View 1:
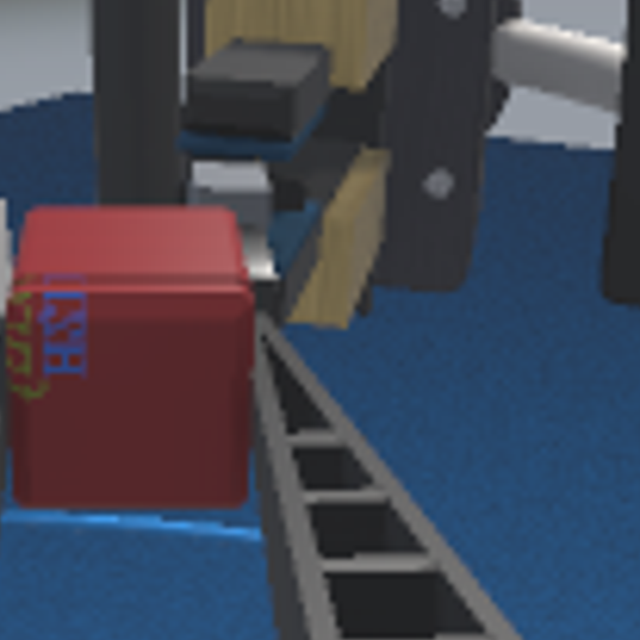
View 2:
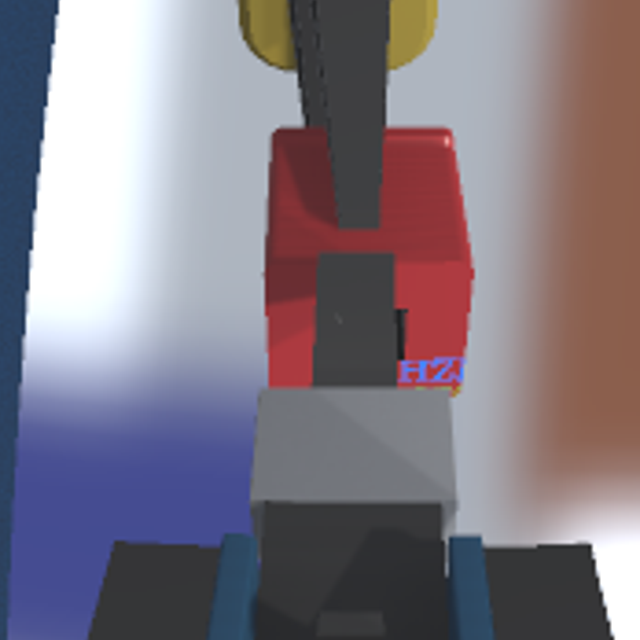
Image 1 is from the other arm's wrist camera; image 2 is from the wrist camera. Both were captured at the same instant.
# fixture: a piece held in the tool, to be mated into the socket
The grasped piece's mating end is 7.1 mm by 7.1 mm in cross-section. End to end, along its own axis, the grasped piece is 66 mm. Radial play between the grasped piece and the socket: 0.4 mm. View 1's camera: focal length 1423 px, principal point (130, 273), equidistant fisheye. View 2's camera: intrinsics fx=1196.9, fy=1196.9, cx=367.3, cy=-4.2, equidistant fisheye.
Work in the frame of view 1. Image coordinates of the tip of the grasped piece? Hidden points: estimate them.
(239, 308)
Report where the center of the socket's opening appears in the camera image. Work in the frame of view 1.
(130, 306)
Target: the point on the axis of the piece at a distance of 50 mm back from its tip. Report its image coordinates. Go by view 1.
(216, 181)
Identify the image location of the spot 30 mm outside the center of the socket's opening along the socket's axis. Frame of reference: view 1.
(130, 212)
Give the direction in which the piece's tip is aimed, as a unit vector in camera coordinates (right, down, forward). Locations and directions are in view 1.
[-0.01, 0.32, -0.95]
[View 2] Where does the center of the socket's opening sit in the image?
(367, 335)
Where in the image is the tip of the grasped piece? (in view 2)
(356, 278)
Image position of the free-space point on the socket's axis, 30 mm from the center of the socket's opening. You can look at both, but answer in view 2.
(379, 583)
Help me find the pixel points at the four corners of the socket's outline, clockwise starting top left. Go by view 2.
(328, 309), (407, 308), (404, 360), (328, 361)
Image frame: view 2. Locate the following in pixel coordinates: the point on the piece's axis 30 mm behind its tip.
(353, 540)
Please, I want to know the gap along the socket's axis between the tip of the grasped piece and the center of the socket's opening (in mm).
3.0 mm
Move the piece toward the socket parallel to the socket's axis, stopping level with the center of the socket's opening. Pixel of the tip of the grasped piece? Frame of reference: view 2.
(355, 257)
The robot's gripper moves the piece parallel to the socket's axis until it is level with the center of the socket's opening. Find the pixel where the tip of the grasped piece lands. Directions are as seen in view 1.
(241, 319)
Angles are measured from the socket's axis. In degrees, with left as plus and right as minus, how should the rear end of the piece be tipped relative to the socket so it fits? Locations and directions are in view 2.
-2°
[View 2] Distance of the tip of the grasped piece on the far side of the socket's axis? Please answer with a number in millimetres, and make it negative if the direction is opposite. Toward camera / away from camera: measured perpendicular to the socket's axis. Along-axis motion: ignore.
-11.2
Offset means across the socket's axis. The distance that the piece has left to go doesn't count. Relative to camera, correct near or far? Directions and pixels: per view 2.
Far
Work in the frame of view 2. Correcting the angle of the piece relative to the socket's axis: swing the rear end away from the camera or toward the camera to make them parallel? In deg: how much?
Away, 1 degree
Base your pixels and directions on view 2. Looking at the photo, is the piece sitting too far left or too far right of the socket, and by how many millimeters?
Too far left, 0.8 mm
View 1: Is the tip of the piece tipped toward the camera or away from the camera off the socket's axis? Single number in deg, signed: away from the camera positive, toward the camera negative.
-2
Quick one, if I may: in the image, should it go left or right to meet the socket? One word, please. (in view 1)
left
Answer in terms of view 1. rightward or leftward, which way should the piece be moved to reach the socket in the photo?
leftward
